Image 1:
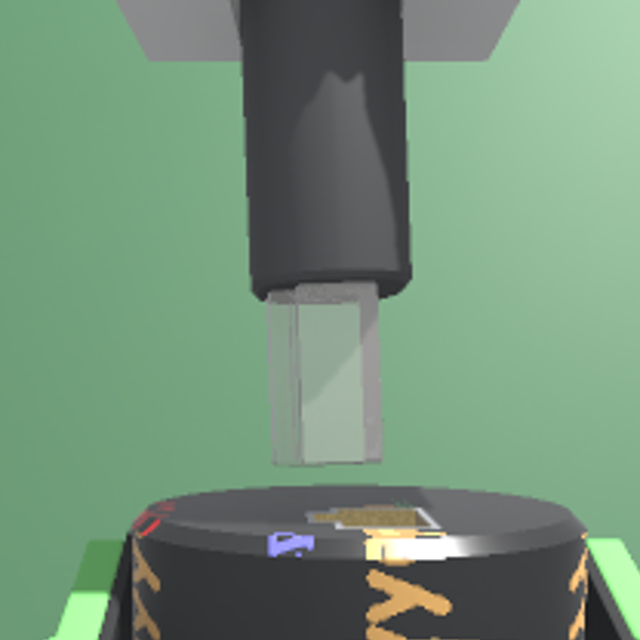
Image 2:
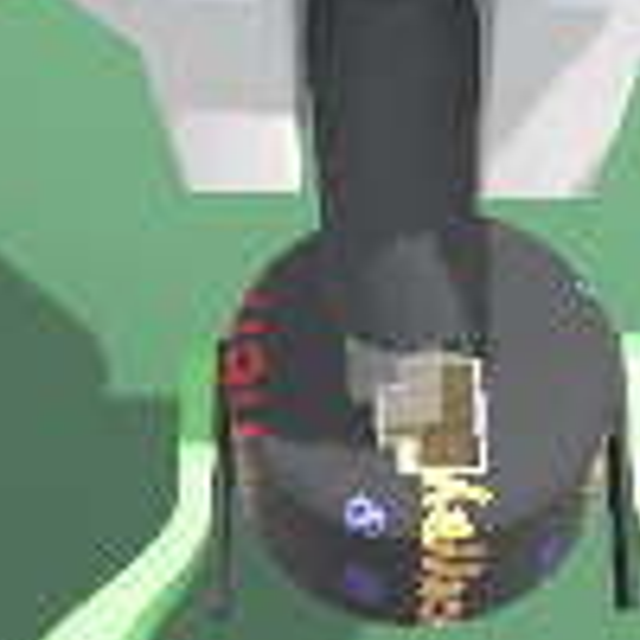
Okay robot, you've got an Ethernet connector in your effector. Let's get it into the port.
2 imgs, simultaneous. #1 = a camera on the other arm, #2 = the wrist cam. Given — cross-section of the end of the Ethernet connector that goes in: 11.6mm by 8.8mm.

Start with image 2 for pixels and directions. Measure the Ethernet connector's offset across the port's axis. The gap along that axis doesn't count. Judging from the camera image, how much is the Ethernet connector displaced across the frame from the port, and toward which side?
3.9 mm toward the left

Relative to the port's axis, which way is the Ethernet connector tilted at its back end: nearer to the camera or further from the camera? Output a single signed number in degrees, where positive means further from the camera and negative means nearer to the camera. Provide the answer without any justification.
4

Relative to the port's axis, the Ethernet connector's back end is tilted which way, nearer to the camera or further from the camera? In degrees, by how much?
Further, 4 degrees

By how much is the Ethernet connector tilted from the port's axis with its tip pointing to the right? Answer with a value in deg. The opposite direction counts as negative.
2

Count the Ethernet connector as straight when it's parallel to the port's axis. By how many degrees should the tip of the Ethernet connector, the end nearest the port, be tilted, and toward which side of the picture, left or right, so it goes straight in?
2° to the left
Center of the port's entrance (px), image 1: [381, 518]
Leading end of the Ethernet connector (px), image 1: [336, 463]
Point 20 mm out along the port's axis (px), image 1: [383, 284]
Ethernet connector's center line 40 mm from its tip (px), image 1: [319, 5]
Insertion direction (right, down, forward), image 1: [0.00, 1.00, 0.08]
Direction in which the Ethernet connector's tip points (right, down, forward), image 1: [0.04, 1.00, 0.01]
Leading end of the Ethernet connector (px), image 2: [404, 379]
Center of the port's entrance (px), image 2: [441, 414]
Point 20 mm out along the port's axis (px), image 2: [449, 300]
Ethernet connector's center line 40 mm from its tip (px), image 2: [393, 85]
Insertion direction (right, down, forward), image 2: [-0.04, 0.67, 0.75]
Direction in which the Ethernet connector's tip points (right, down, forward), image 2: [0.00, 0.72, 0.70]
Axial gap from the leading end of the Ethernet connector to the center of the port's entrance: 4.6 mm
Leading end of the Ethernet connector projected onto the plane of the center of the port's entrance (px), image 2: [403, 403]
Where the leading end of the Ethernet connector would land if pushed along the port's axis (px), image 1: [336, 515]
